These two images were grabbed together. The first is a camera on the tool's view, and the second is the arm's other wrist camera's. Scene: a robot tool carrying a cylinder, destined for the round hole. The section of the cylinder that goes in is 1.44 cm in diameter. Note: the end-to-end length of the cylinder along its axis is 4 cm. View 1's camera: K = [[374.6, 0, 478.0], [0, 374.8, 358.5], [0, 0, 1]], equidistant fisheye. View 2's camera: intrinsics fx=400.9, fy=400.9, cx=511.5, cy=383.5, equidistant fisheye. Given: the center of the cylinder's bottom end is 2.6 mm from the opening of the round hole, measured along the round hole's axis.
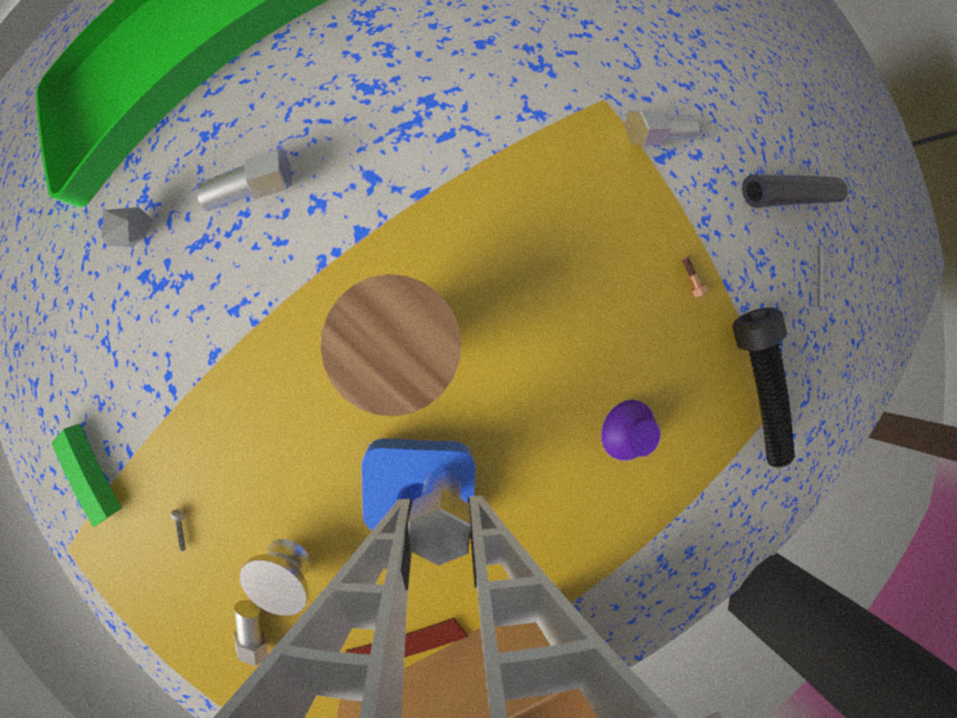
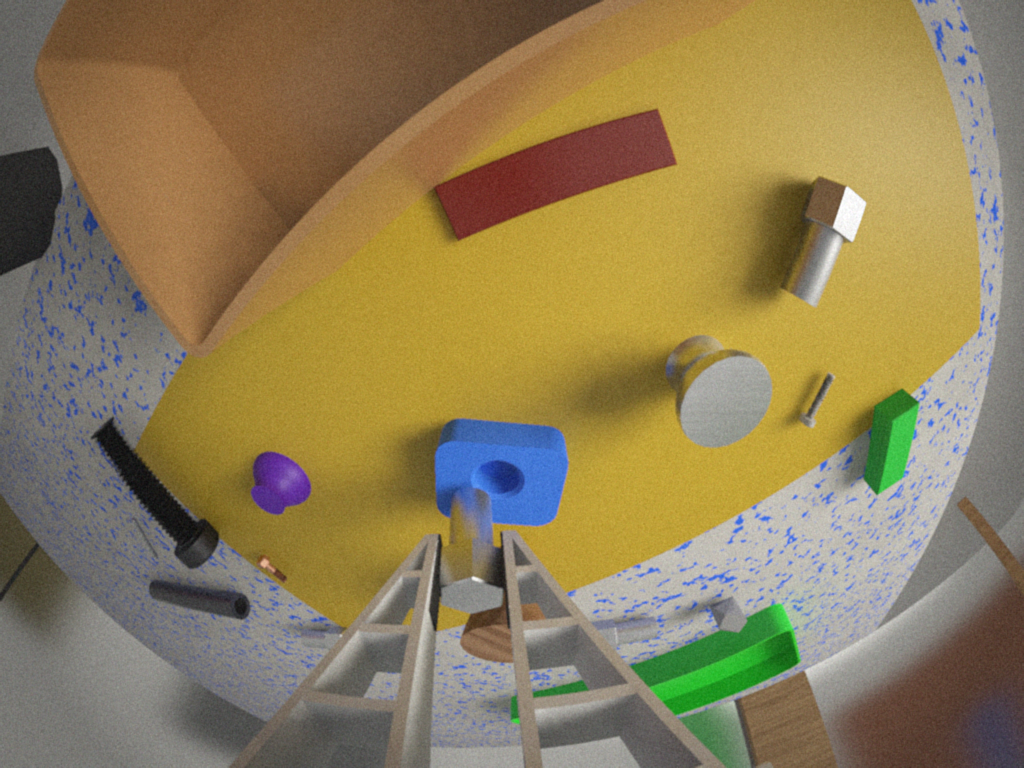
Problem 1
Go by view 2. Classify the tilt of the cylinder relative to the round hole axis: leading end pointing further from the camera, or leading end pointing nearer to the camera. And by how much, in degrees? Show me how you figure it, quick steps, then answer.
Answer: Leading end at (471, 501)
30 mm back along its center line: (471, 569)
If it were straight, that would be at (462, 569)
The difference has a component of 0.7 px nearer to the camera
At about 1.8 px/mm, that's 0.7 / 1.8 = 0.4 mm
Its rear end leans asin(0.4 / 30) = 1° that way, so its leading end points further from the camera
Answer: further, 1°
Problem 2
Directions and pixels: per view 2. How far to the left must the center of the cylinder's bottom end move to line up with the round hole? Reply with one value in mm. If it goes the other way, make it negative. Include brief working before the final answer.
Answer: Leading end at (471, 501), round hole at (497, 480)
Gap along the axis ≈ 2.6 mm
Pushed straight in, it lands at (471, 496)
Its miss has a component of 24.4 px to the left
Scale that way ≈ 2.82 px/mm
Offset = 24.4 / 2.82 = 8.7 mm
Answer: -8.7
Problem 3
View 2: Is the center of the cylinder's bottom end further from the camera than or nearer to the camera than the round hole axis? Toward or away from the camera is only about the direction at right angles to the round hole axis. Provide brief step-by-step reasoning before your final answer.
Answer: View 2: leading end at (471, 501), round hole at (497, 480)
View 1: leading end at (442, 485), round hole at (419, 501)
Let g be the gap along the axis, d the offset away from view 2's camera, and s the offset to the right in view 2
s ≈ -8.6 mm
In view 2 it looks 8.2 mm out along the axis: 0.67 g + 0.74 d + 0.03 s = 8.2
In view 1 it looks -6.8 mm out along the axis: 0.44 g - 0.9 d - 0.03 s = -6.8
Solving: g = 2.6 mm, d = 9.1 mm
Answer: further
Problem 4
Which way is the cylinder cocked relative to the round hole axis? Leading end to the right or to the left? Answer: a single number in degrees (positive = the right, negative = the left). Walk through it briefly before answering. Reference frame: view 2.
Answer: Leading end at (471, 501)
30 mm back along its center line: (471, 569)
If it were straight, that would be at (462, 569)
The difference has a component of 8.6 px to the right
At about 3.29 px/mm, that's 8.6 / 3.29 = 2.6 mm
Its rear end leans asin(2.6 / 30) = 5° that way, so its leading end points to the left
Answer: -5
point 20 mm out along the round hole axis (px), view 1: (420, 526)
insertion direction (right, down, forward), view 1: [-0.15, -0.08, 0.99]
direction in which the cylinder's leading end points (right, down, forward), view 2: [-0.08, -0.47, 0.88]
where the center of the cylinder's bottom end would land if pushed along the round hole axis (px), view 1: (442, 482)
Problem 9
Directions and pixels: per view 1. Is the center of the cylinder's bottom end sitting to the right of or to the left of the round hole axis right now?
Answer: right
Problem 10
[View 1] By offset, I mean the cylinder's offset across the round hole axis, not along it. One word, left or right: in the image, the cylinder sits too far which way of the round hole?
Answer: right
